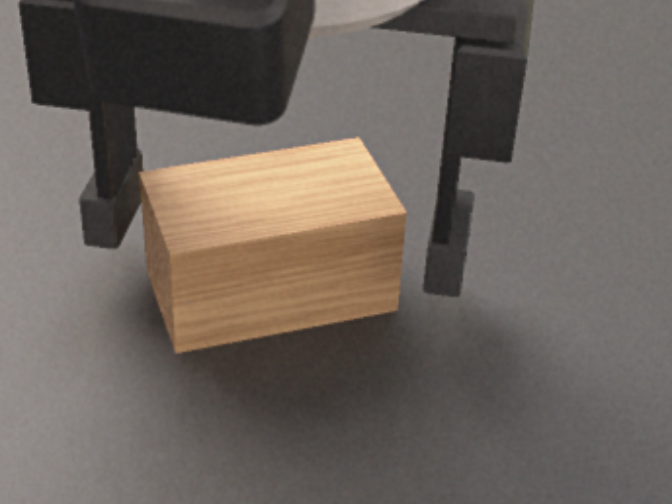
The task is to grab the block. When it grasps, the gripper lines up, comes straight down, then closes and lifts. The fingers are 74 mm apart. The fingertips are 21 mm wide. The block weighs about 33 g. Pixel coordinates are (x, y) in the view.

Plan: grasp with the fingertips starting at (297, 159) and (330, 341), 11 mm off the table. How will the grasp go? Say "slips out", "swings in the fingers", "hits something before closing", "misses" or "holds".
holds
